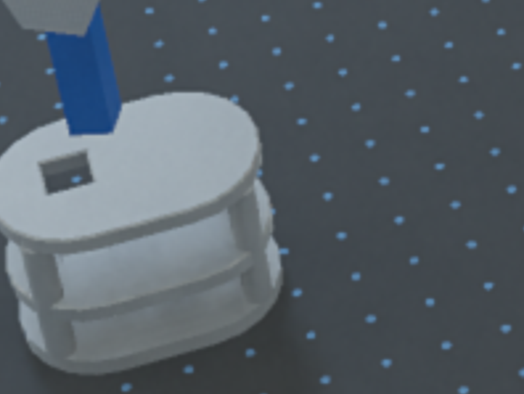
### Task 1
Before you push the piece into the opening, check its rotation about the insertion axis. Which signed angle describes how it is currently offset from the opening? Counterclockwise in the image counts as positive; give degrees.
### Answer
-21°

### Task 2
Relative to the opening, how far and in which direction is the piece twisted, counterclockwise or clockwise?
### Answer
It's twisted 21° clockwise.

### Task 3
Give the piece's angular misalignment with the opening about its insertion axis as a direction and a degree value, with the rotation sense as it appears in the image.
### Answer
clockwise 21 deg

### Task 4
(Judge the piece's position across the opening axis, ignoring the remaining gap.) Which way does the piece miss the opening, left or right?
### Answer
right

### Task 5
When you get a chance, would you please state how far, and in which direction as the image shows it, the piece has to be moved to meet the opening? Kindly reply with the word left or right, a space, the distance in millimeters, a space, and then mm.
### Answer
left 6.2 mm

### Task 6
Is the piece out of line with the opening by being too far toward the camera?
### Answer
Yes

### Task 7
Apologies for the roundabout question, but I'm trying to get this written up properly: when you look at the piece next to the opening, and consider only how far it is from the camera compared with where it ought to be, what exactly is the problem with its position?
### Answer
It's too close to the camera

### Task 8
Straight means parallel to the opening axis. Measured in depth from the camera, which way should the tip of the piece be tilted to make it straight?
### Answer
Away from the camera

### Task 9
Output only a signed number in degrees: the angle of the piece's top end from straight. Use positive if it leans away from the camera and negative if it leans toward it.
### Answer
8
